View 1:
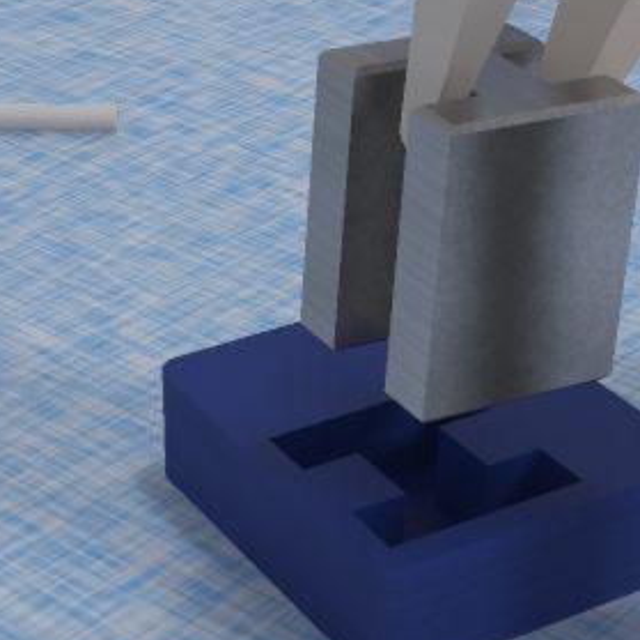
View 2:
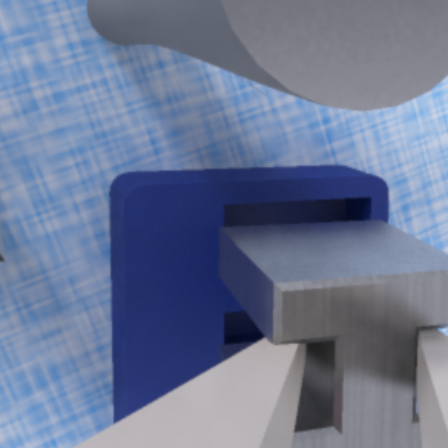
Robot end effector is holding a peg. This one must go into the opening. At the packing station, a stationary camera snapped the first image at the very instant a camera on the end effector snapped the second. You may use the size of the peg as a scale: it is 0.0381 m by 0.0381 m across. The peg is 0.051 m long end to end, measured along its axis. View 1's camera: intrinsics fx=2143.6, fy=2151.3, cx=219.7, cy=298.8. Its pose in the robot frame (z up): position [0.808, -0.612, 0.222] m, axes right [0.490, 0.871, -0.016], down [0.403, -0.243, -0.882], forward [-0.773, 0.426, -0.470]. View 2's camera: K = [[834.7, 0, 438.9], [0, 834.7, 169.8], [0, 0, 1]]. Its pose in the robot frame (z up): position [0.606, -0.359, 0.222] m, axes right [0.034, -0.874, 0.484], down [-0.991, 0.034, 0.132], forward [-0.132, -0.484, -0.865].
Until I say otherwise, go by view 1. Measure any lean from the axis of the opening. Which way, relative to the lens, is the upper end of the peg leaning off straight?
Away from the lens
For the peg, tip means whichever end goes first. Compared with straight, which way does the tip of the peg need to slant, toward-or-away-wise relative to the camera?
Away from the camera
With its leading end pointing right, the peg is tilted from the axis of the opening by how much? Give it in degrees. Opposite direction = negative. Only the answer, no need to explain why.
-3.3
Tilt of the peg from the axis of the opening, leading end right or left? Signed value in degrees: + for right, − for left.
-3.3
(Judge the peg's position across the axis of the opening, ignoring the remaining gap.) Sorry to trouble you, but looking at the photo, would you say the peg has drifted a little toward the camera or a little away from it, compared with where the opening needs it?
away
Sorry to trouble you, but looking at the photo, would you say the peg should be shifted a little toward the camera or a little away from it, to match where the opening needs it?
toward
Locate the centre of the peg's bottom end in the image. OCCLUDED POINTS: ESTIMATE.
(452, 354)
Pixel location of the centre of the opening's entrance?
(422, 459)
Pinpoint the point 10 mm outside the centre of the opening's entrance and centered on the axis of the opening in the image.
(424, 409)
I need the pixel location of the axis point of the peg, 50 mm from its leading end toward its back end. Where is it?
(481, 77)
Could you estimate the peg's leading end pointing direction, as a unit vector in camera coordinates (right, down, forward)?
[-0.04, 0.90, 0.44]
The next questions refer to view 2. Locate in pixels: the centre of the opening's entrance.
(299, 275)
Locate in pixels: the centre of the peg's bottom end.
(300, 302)
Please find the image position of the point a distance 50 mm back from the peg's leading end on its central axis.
(376, 377)
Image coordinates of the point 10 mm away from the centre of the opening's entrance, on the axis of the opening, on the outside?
(313, 285)
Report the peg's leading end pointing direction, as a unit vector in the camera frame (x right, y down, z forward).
[-0.42, -0.13, 0.90]
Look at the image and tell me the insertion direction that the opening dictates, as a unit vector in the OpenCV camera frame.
[-0.48, -0.13, 0.87]
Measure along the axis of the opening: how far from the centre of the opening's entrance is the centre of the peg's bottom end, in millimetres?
18.3 mm
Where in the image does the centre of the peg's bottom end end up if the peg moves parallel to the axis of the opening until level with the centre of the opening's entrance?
(275, 283)
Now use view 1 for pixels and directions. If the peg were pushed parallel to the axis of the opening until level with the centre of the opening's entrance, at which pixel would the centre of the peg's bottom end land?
(448, 445)
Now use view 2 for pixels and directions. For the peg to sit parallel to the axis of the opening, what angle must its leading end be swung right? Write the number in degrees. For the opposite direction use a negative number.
-3.9
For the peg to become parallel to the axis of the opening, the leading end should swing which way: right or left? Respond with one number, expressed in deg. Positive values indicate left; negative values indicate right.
+3.9
